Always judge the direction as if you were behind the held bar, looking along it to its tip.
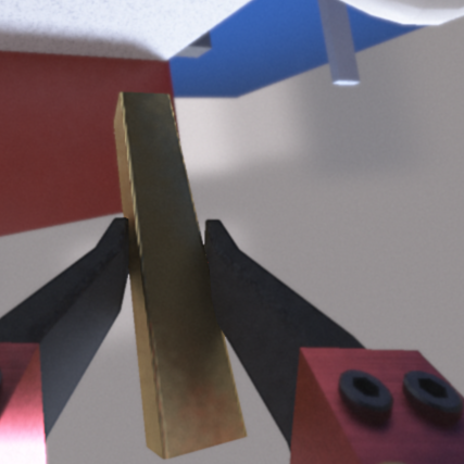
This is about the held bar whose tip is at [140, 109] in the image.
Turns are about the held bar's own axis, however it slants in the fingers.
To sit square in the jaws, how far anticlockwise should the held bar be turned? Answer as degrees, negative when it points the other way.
14
